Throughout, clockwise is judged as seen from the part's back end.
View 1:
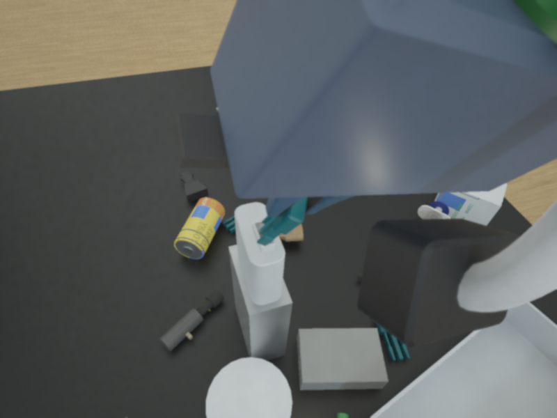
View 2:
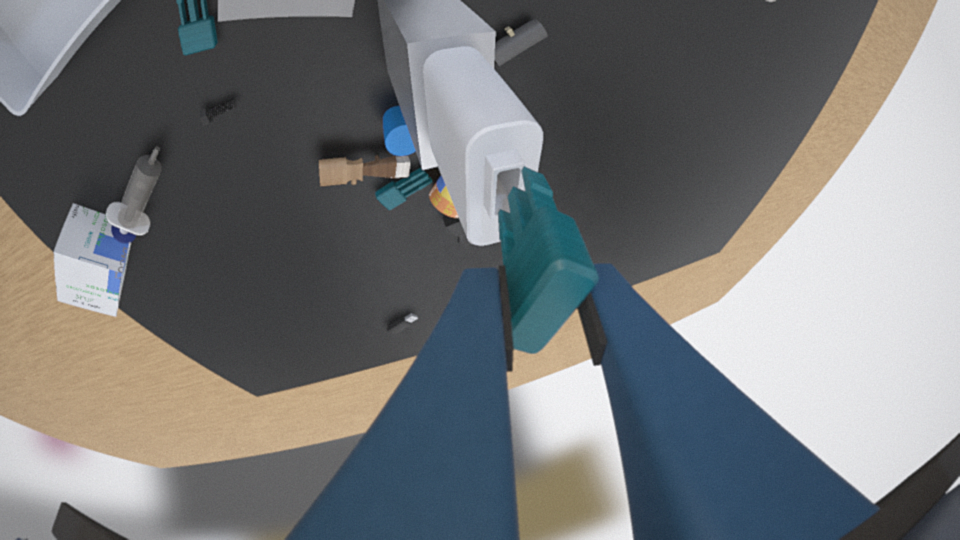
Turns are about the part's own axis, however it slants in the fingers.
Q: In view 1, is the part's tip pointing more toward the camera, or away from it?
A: Away
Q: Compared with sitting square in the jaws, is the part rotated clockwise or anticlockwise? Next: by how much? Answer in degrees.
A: 26.6° clockwise
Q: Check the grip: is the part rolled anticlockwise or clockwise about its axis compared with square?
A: Clockwise
